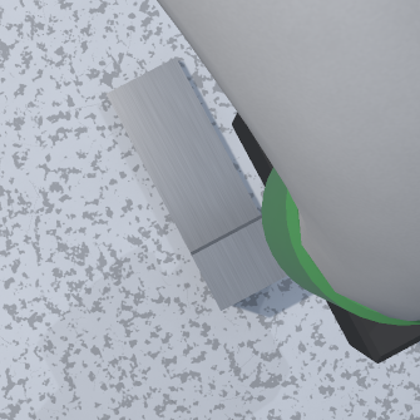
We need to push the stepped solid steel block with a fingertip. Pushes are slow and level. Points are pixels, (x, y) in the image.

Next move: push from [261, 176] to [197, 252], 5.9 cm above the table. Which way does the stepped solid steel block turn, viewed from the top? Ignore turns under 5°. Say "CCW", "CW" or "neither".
neither
